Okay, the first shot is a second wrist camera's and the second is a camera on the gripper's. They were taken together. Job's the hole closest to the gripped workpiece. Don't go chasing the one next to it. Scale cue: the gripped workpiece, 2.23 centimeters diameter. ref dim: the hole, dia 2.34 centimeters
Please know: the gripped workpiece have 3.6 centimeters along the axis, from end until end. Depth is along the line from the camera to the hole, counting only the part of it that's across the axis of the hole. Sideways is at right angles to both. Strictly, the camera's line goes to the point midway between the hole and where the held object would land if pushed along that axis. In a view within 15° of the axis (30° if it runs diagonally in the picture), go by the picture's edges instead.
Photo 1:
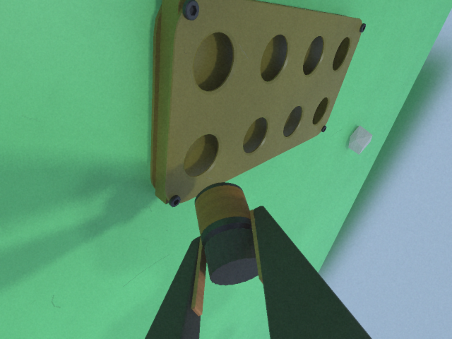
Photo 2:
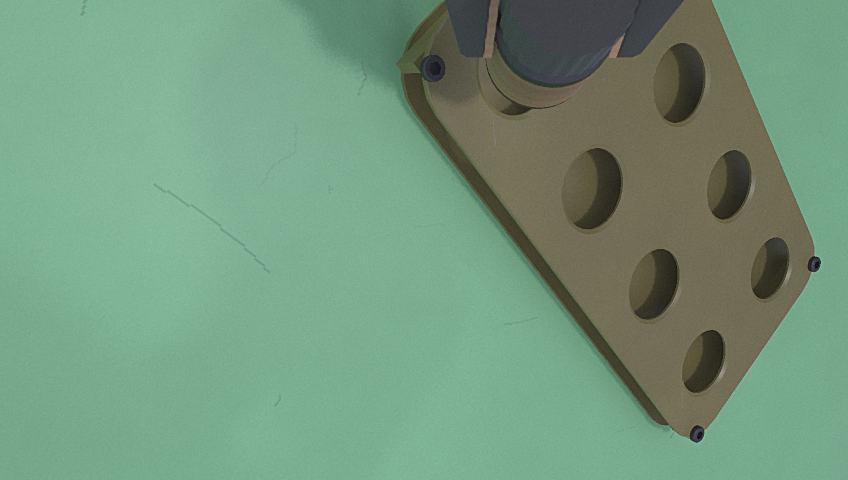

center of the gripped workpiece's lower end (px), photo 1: (218, 196)
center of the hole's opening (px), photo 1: (203, 156)
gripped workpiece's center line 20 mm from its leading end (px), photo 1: (228, 234)
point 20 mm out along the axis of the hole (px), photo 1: (233, 176)
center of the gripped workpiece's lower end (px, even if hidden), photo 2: (536, 60)
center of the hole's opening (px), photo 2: (518, 68)
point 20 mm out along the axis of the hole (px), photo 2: (574, 66)
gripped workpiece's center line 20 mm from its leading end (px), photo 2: (554, 27)
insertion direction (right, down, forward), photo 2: [-0.51, -0.20, 0.84]
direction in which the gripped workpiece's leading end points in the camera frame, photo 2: [0.00, 0.03, 1.00]
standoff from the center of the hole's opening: 20.0 mm
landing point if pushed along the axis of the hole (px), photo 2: (481, 62)
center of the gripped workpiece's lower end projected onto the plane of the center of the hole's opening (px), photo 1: (189, 174)
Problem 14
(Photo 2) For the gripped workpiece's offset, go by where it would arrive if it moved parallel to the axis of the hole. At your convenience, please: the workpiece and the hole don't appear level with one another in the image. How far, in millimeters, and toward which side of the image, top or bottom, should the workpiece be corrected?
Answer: Toward the bottom, 1.7 mm
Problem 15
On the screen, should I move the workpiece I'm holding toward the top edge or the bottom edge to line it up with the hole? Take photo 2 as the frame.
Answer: bottom
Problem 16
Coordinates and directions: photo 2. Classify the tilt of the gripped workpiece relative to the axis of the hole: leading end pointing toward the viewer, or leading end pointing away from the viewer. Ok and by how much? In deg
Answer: 30° away
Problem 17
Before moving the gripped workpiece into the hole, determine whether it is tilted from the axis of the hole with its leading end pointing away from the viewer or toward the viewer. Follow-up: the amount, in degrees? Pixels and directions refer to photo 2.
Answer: 30° away
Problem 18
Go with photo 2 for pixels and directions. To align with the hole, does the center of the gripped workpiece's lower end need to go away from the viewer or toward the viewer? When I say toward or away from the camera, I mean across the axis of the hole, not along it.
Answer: away
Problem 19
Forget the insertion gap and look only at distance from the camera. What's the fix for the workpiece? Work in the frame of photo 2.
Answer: Move it away from the camera.
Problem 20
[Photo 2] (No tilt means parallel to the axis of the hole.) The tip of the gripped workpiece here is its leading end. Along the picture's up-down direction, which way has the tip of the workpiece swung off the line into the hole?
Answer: Downward
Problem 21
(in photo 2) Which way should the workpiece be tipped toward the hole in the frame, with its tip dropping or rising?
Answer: rising
